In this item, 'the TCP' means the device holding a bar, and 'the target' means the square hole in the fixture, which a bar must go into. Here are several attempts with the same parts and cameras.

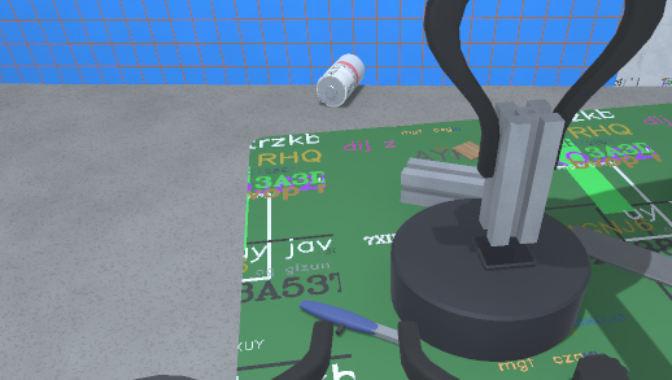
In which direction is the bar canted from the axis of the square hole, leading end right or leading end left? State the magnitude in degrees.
0°
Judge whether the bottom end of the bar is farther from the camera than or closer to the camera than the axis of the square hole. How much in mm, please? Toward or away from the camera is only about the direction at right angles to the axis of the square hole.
0 mm
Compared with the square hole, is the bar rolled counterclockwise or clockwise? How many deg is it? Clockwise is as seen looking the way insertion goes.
0°

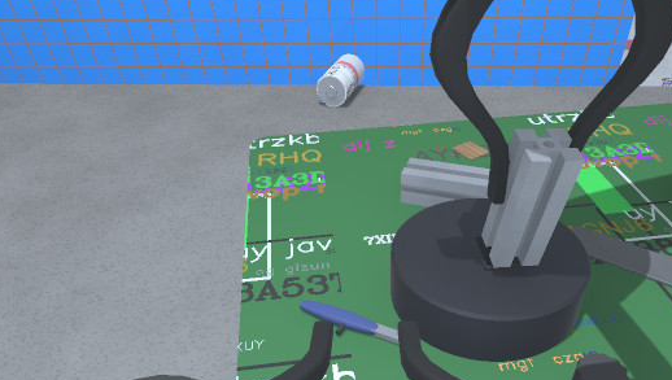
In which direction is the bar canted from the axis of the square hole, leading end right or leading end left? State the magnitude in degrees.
7° left
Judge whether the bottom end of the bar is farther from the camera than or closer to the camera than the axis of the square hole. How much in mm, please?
5 mm closer
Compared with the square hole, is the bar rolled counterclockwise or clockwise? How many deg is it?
1° counterclockwise

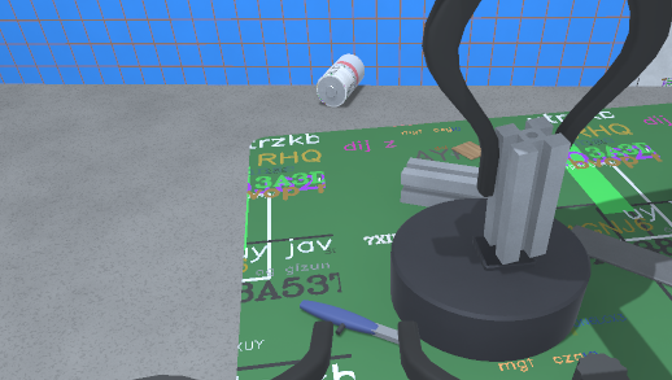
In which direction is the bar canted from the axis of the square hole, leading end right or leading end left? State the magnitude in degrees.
1° right
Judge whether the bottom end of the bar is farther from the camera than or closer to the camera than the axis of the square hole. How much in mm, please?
3 mm closer
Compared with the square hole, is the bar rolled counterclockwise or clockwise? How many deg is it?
9° counterclockwise

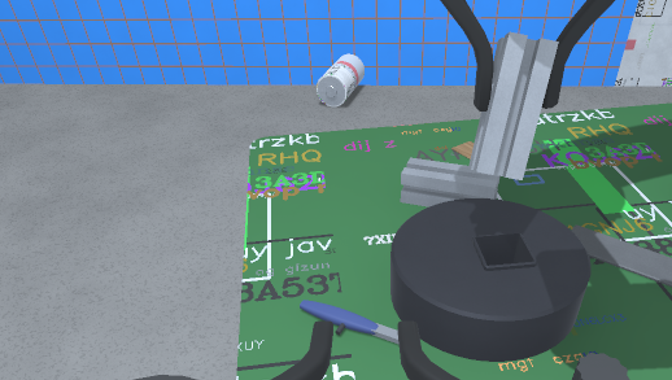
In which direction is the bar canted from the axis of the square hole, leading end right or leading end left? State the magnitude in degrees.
5° left
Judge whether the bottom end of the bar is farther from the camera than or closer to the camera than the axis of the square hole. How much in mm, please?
13 mm farther
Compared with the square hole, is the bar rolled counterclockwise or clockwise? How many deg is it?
9° clockwise

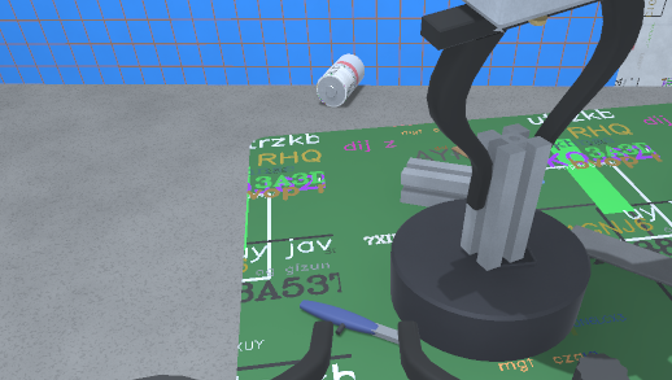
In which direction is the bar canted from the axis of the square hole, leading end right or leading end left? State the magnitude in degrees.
2° left
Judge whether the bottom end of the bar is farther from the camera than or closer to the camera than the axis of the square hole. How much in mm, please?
4 mm closer
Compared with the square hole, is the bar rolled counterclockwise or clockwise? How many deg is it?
21° counterclockwise

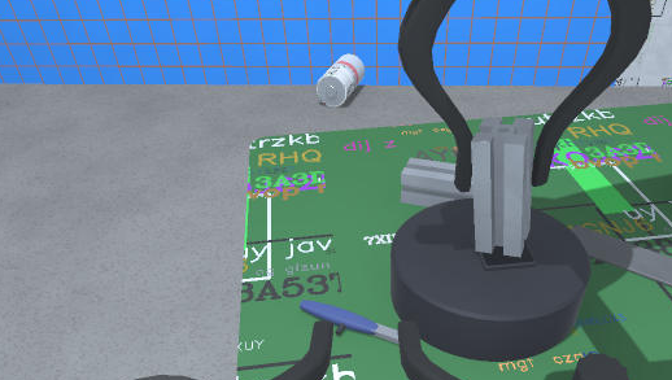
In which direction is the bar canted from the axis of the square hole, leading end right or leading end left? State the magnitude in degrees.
8° right
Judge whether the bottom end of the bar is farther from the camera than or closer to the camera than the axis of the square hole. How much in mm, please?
3 mm farther
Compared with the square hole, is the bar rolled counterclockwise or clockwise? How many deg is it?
30° clockwise

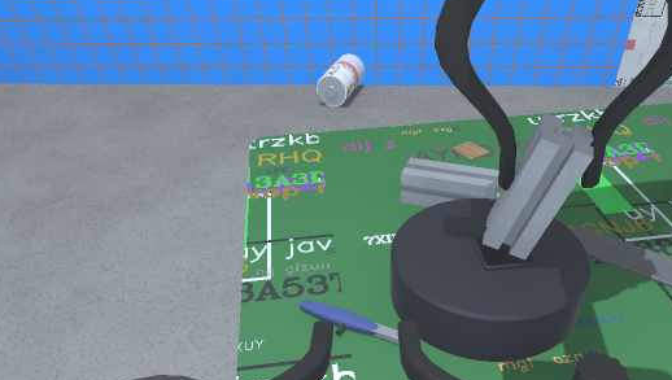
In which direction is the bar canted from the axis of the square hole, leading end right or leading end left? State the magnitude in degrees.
16° left
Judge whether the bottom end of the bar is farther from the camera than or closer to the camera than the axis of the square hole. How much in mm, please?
0 mm
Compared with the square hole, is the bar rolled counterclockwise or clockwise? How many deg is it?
22° clockwise

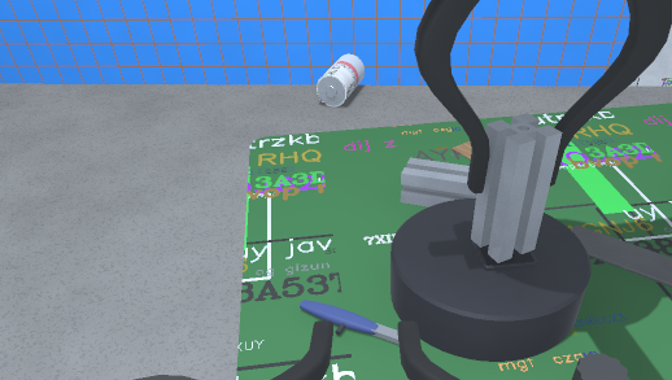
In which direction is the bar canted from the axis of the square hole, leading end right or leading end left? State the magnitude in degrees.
0°
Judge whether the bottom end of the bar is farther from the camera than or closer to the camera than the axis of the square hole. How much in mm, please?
3 mm closer
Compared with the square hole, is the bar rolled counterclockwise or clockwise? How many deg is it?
21° counterclockwise
